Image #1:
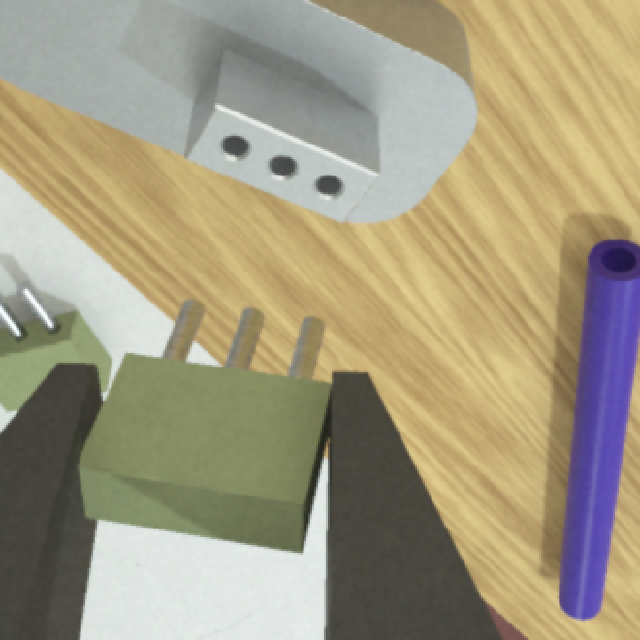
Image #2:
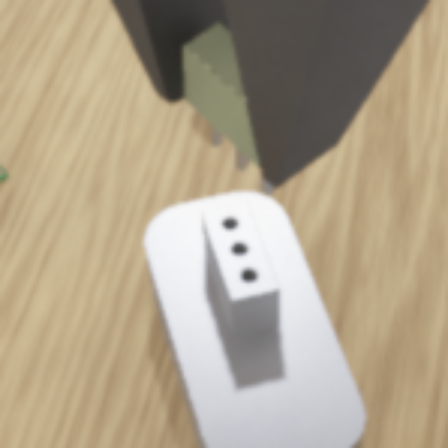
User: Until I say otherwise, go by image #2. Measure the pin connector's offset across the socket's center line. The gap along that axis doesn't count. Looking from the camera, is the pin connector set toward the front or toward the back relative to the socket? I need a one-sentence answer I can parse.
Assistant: It is set toward the front.
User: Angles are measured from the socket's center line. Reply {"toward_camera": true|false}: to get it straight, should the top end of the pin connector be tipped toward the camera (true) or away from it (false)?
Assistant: {"toward_camera": false}
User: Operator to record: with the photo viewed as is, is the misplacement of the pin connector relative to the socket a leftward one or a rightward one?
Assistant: Rightward
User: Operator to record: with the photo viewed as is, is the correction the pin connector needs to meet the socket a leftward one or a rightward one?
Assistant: Leftward
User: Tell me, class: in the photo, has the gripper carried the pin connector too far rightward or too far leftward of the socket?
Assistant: It has carried it too far rightward.
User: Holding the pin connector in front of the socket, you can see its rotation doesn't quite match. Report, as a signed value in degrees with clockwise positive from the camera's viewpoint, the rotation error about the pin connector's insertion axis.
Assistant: -27 degrees
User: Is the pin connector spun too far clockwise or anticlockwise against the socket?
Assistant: anticlockwise
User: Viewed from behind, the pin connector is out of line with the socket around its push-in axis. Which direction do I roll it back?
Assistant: Clockwise
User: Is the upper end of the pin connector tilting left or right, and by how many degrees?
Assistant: Right, 2 degrees
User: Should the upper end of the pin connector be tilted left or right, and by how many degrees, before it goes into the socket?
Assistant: Left, 2 degrees
